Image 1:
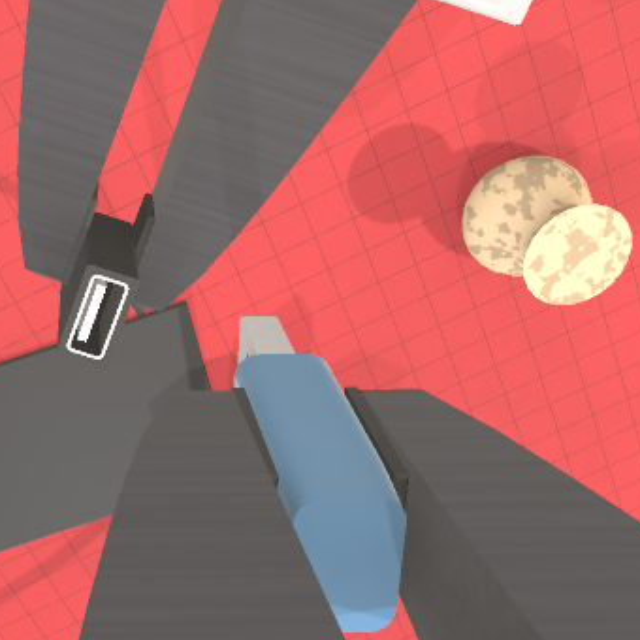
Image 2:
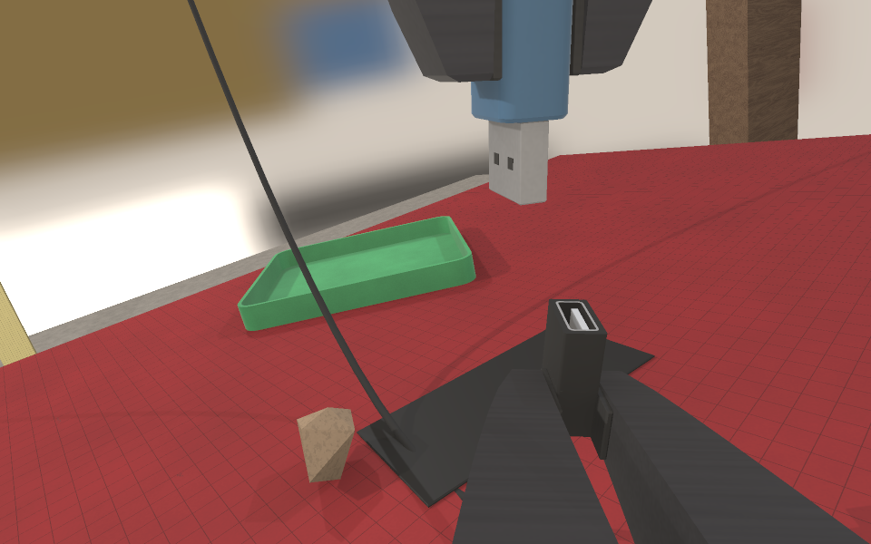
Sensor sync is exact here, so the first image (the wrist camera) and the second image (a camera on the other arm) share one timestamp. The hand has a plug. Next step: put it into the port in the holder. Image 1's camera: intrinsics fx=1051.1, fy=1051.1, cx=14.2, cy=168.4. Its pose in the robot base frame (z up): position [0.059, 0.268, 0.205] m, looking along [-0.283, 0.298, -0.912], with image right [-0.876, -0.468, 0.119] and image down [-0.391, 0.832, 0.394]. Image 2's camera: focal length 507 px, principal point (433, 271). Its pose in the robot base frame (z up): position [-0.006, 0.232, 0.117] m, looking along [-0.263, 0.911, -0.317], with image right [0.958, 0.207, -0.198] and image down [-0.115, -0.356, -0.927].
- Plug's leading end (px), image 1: (255, 359)
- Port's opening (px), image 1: (97, 317)
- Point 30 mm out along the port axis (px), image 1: (98, 422)
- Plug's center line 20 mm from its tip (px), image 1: (295, 451)
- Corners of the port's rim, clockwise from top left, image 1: (94, 276), (126, 286), (99, 357), (69, 347)
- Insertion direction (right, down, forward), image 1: [0.07, -0.30, 0.95]
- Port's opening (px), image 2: (576, 315)
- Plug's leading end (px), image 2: (516, 195)
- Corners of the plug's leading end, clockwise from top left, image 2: (488, 189), (512, 186), (547, 202), (519, 205)
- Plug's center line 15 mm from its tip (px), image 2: (517, 96)
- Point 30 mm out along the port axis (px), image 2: (594, 167)
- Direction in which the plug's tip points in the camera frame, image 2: [0.05, 0.93, 0.37]
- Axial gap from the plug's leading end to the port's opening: 27.6 mm
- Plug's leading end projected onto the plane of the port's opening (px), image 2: (505, 347)
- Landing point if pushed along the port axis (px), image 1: (228, 271)

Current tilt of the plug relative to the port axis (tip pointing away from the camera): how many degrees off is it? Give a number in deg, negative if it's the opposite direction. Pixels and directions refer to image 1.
-1.2

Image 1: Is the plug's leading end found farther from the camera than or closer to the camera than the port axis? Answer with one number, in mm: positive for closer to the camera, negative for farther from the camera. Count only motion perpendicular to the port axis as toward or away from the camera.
+4.6

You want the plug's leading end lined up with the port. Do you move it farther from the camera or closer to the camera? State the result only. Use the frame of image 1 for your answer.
Farther

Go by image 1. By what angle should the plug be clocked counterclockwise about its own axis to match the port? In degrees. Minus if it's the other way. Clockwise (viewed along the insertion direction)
-18.1

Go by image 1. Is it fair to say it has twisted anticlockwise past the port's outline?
Yes

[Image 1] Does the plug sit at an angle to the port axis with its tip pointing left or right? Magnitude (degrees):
3.3° left

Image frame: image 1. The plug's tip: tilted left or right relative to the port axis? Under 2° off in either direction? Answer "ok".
Left
